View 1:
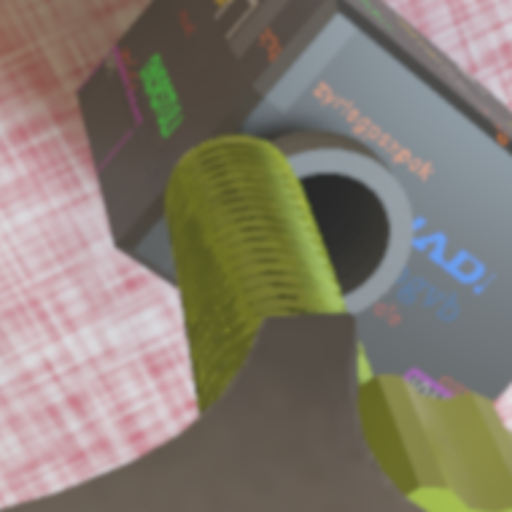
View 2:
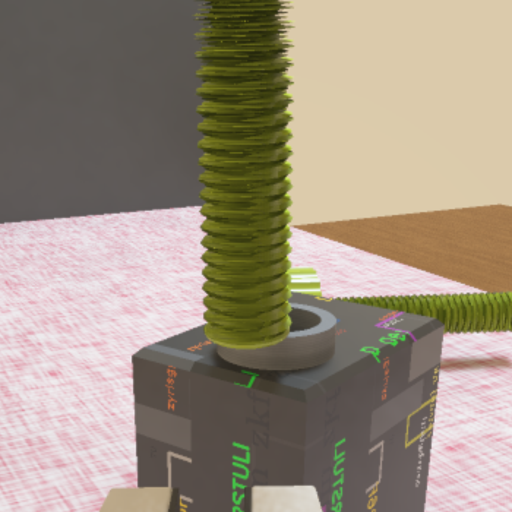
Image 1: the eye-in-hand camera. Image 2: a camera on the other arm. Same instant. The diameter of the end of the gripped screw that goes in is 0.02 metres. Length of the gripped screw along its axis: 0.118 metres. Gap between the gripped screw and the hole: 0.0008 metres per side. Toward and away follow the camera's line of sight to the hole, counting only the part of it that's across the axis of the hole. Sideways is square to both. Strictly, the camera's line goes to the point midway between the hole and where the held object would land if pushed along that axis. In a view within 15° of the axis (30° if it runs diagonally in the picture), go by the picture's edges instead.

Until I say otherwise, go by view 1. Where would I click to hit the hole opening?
[321, 238]
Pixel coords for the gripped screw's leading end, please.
[232, 196]
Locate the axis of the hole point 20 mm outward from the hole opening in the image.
[352, 298]
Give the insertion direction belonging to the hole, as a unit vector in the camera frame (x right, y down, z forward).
[-0.28, -0.40, 0.87]
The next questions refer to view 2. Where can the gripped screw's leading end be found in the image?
[247, 333]
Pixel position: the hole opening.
[276, 318]
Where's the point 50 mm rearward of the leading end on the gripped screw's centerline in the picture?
[244, 98]
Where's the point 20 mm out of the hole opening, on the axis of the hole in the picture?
[278, 235]
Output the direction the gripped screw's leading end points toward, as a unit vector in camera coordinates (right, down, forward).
[0.03, 0.88, 0.47]
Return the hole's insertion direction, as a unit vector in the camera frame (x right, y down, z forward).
[0.00, 0.91, 0.41]
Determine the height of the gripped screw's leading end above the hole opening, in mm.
1 mm
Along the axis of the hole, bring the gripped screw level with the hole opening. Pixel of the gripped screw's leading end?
[247, 336]
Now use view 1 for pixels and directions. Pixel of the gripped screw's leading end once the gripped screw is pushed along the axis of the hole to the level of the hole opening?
[231, 194]
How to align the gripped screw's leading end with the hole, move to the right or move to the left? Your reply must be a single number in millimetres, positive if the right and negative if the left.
9
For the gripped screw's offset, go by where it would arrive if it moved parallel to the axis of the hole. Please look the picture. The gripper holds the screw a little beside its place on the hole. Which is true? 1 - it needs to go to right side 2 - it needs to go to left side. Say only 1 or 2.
1
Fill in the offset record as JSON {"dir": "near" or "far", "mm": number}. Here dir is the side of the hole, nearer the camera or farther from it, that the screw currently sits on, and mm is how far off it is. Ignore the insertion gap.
{"dir": "near", "mm": 13}
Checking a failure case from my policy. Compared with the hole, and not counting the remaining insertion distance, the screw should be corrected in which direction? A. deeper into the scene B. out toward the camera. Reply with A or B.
A
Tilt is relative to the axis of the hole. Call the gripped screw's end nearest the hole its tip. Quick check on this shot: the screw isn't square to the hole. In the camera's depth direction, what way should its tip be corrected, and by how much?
Toward the camera, 3°
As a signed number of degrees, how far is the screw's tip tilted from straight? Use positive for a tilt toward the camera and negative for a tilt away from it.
-3°
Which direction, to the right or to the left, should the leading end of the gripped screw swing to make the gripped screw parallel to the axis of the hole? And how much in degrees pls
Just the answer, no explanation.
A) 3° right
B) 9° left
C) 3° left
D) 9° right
C
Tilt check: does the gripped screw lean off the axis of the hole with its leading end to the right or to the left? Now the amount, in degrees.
right, 3°
